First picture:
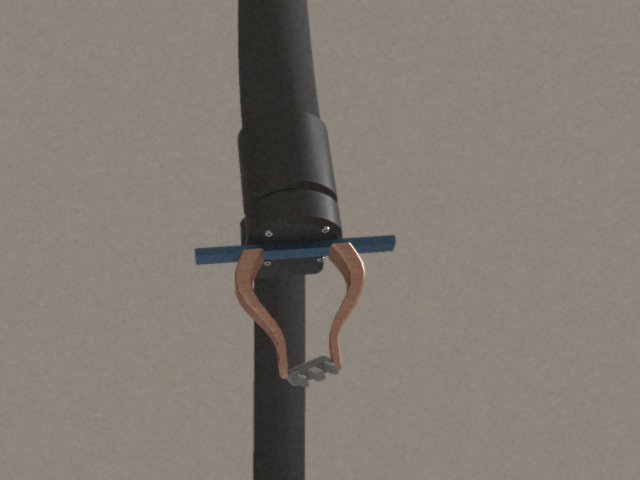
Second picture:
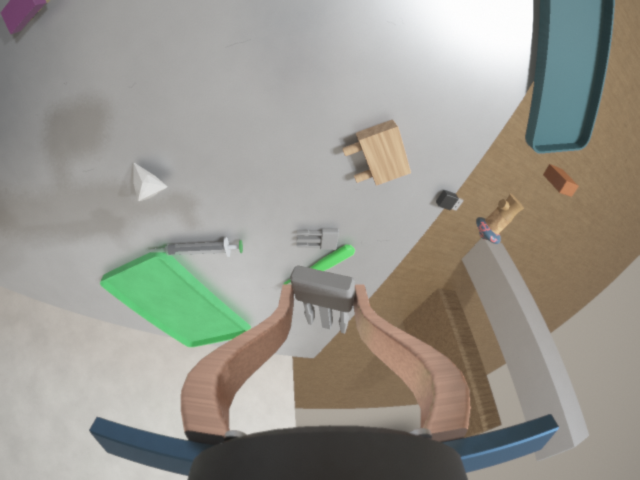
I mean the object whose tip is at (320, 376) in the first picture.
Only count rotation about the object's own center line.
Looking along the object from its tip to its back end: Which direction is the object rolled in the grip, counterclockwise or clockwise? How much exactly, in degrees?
counterclockwise, 18°
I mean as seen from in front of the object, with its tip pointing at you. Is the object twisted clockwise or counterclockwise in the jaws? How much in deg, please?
counterclockwise, 18°
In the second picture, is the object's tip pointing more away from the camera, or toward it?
away
